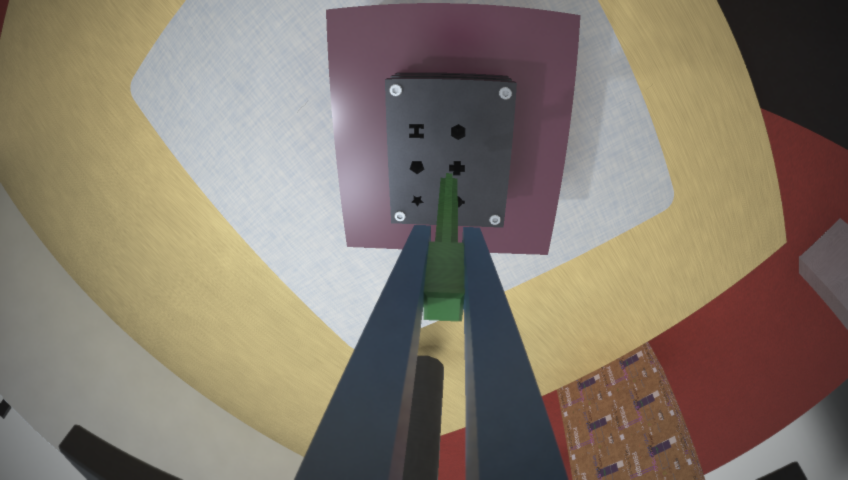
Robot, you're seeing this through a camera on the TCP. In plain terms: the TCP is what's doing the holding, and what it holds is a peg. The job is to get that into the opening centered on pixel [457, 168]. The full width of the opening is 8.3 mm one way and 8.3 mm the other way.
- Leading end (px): [448, 180]
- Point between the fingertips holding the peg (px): [446, 235]
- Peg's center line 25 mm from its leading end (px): [447, 208]
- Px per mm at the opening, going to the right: 1.9
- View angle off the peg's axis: 24.5 deg
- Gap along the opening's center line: 33 mm
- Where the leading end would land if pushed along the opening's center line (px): [450, 156]
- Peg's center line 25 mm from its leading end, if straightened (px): [447, 205]
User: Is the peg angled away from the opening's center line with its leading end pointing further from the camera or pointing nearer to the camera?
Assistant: Nearer
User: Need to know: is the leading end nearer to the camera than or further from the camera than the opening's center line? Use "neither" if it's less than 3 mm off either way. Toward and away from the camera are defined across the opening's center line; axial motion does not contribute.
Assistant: Nearer
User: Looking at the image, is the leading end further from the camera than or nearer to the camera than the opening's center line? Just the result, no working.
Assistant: Nearer
